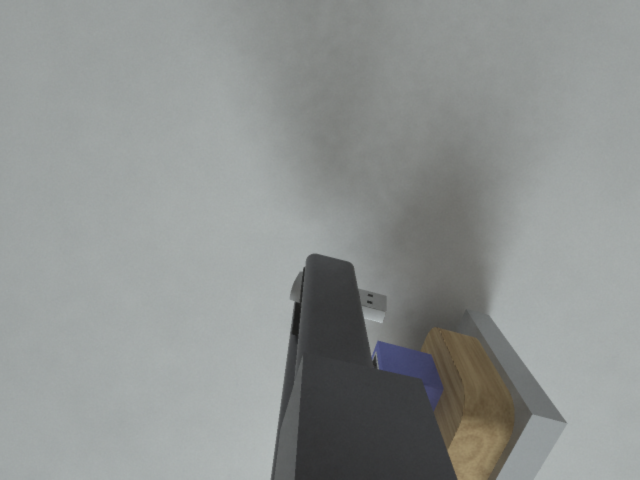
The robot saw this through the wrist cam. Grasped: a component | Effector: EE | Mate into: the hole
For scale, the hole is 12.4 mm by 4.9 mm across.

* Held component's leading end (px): [384, 309]
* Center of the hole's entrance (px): [374, 369]
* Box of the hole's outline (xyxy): [371, 353, 378, 386]
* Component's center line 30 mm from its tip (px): [298, 286]
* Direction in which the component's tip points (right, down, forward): [0.97, 0.25, -0.08]
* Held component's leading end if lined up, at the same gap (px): [364, 366]
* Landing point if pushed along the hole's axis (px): [396, 312]

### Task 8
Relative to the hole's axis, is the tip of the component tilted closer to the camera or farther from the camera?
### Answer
Closer

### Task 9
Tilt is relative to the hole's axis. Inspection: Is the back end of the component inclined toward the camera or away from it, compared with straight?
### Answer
The back end is inclined 7° away from the camera.

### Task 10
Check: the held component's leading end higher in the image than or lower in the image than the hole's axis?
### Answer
Higher

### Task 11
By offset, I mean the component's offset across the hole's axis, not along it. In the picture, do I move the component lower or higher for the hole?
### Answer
Move it lower in the picture.

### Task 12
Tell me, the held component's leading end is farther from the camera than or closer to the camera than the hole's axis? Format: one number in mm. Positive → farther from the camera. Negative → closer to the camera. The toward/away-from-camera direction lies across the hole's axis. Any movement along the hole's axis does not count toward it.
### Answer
-12.0

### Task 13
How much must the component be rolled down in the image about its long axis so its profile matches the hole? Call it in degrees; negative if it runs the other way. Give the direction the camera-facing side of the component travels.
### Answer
-1

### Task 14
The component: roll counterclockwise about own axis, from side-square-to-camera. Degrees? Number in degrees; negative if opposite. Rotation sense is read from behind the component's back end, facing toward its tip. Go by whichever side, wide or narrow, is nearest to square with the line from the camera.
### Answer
-26
